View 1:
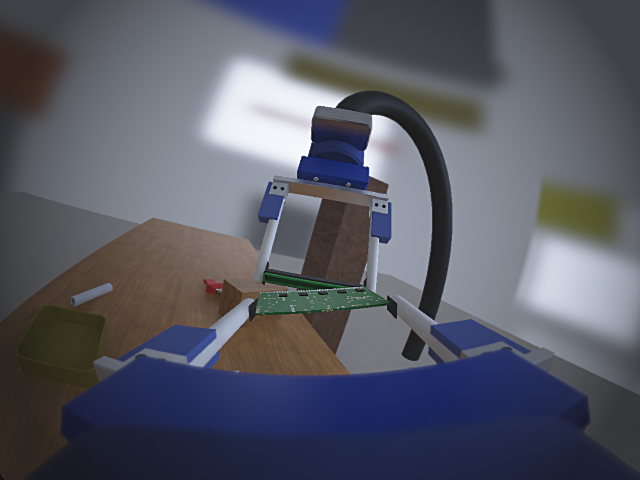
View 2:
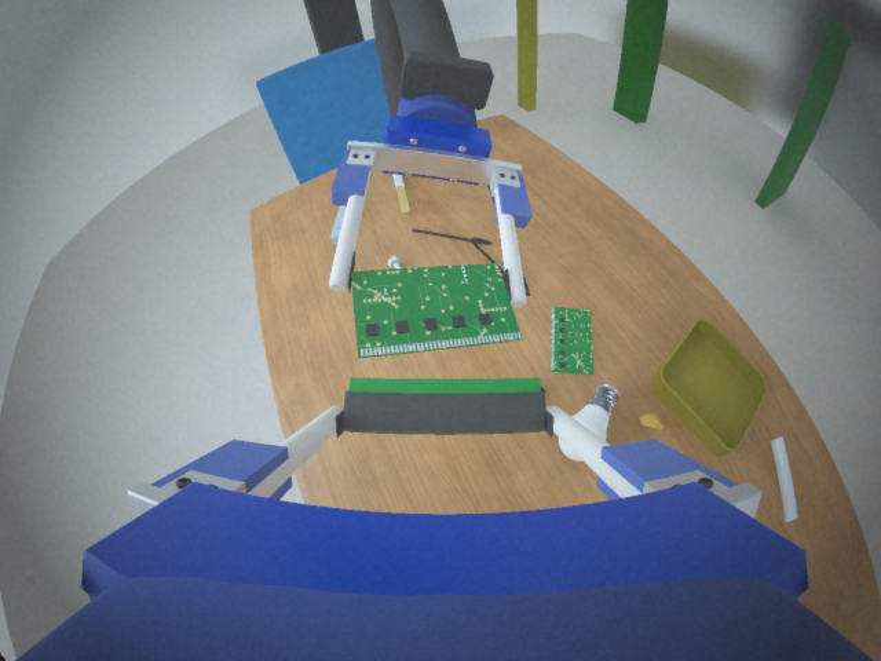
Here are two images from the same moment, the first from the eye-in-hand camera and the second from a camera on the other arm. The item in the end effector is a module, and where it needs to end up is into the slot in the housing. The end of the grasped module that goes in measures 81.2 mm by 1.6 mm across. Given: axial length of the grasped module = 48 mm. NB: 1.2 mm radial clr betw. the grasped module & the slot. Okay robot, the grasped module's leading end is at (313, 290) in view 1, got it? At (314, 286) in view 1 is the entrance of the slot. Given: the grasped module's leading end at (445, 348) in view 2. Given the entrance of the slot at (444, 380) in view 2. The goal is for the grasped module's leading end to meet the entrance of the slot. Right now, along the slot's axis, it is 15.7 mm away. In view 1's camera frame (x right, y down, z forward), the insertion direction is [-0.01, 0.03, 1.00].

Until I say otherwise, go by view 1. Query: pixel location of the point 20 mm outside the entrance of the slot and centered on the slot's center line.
(313, 291)
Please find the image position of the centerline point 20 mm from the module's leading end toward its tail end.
(318, 297)
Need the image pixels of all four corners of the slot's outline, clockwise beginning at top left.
(265, 275), (364, 292), (363, 297), (264, 280)
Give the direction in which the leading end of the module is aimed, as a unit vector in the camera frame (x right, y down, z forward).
[-0.20, -0.03, 0.98]
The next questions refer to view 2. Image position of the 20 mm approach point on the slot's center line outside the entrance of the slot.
(444, 340)
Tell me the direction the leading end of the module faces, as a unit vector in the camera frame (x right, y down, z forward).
[0.20, 0.88, -0.44]
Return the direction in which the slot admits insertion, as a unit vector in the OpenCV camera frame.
[0.00, 0.90, -0.43]
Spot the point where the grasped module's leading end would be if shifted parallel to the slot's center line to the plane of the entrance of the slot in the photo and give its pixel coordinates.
(445, 381)
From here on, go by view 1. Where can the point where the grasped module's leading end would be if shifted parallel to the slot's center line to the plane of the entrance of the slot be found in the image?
(314, 287)
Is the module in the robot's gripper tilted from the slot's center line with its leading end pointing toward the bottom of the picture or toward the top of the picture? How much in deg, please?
3 degrees up
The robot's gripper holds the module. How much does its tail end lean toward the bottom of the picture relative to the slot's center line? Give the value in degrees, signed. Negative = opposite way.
3
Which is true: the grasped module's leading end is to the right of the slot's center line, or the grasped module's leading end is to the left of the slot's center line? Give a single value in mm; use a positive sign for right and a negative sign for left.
-0.2
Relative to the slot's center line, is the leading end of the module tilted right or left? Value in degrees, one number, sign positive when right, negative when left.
-11
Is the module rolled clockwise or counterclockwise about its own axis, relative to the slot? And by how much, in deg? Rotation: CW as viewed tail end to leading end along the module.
11 degrees counterclockwise
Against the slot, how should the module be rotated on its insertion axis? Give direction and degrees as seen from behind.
Clockwise 11°
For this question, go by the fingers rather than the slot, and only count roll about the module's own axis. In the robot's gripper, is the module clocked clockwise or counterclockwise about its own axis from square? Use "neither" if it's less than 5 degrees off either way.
neither
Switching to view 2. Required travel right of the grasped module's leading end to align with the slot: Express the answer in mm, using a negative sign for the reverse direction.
-0.2
